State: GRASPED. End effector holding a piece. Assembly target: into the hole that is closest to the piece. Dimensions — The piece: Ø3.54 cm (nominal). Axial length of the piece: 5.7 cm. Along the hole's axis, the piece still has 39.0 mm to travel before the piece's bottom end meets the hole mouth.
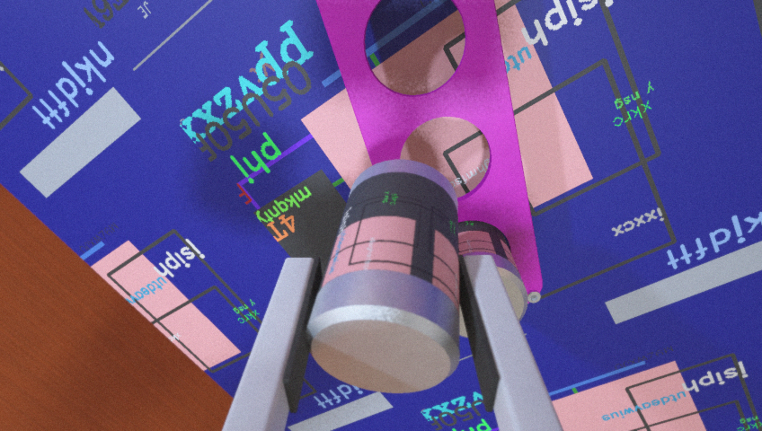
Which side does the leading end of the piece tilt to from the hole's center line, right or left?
right
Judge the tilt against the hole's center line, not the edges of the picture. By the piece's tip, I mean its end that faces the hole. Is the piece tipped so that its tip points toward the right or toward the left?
Its tip points toward the right.
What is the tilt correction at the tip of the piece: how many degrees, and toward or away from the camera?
15° away from the camera
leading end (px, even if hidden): [403, 201]
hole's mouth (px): [445, 162]
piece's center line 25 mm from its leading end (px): [395, 256]
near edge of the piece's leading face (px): [397, 161]
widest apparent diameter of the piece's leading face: 95 px
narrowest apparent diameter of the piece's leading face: 74 px
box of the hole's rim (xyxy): [400, 116, 491, 203]
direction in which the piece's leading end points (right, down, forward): [0.14, -0.67, 0.73]
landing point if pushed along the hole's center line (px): [405, 165]
